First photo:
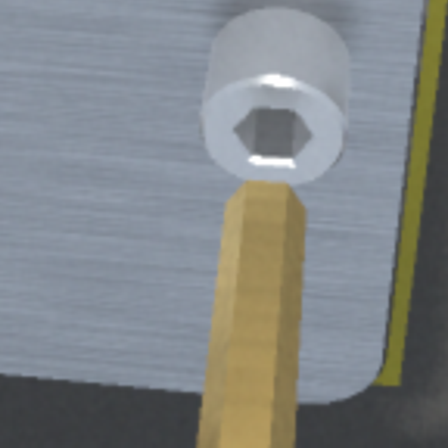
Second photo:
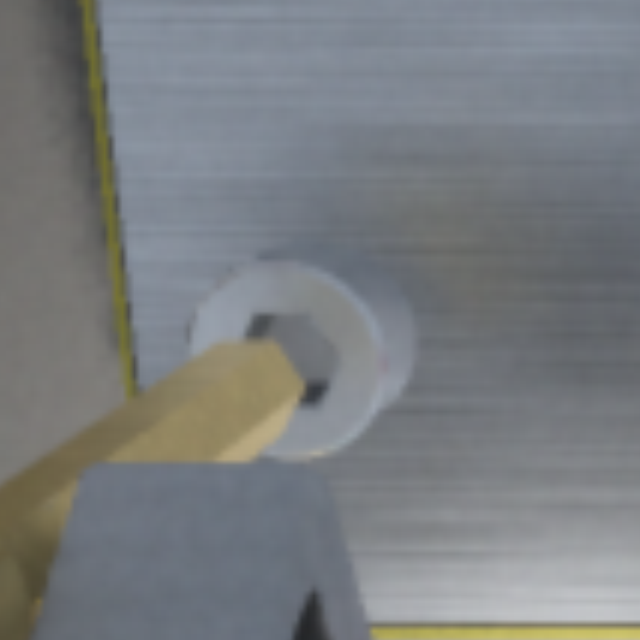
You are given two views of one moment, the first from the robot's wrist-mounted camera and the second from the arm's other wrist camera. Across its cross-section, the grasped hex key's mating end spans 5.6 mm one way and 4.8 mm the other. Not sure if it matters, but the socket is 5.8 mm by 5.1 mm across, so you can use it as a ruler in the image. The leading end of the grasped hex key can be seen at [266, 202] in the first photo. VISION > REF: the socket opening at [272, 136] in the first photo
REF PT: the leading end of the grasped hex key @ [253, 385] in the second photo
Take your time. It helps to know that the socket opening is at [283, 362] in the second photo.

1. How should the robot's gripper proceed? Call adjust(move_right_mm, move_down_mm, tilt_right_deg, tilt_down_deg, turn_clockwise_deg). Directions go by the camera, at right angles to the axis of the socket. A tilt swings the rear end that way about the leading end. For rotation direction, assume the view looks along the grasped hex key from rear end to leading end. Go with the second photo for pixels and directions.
adjust(0.0, 0.0, 0, 0, 0)
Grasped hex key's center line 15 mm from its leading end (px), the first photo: [249, 405]
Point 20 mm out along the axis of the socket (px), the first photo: [248, 389]
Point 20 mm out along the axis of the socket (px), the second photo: [171, 448]
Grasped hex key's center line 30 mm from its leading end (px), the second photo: [45, 539]
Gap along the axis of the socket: 6.0 mm
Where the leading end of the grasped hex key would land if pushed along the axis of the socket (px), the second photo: [284, 362]
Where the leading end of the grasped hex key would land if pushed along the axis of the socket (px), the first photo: [272, 136]
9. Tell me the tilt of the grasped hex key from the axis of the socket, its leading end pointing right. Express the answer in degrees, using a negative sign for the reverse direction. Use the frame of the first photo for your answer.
0
